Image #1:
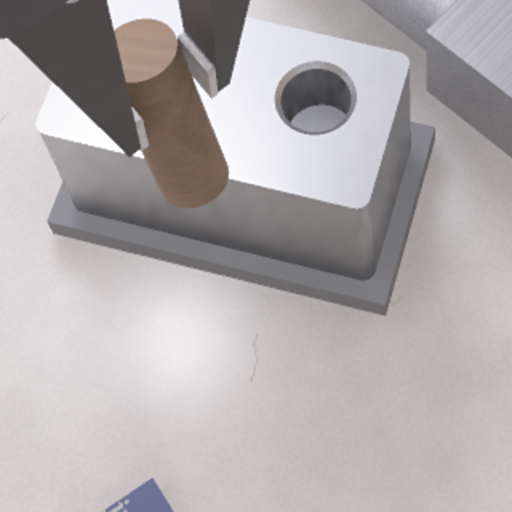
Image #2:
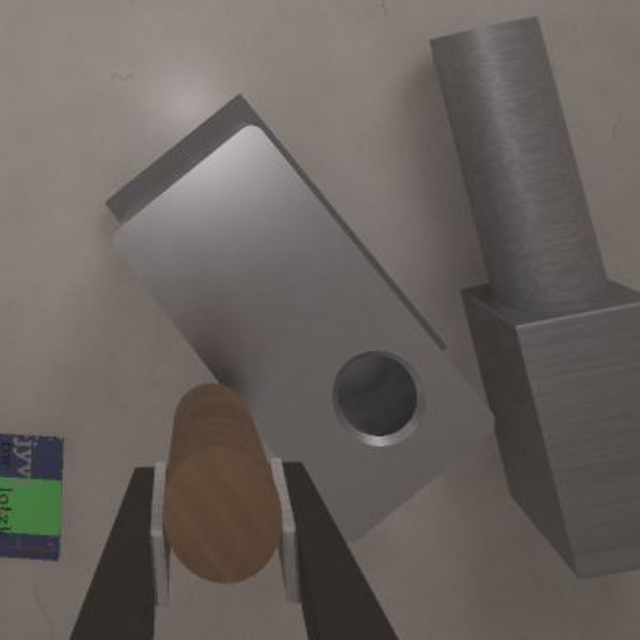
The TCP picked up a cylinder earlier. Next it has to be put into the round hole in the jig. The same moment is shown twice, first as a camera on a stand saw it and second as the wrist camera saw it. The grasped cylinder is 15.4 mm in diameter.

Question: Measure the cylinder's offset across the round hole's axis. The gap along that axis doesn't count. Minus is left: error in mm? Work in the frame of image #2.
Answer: -33 mm

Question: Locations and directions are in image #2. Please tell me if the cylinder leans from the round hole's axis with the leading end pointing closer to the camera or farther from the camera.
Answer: farther

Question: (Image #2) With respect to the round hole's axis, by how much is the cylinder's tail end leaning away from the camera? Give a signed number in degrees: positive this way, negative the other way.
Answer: -11
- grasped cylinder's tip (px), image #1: [193, 177]
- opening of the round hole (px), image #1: [315, 97]
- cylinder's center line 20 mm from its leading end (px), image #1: [171, 125]
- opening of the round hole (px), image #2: [378, 398]
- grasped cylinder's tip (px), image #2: [213, 426]
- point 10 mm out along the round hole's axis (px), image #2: [393, 420]
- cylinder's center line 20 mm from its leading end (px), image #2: [216, 455]
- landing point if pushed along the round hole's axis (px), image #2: [212, 409]
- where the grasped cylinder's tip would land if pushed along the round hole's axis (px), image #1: [198, 190]
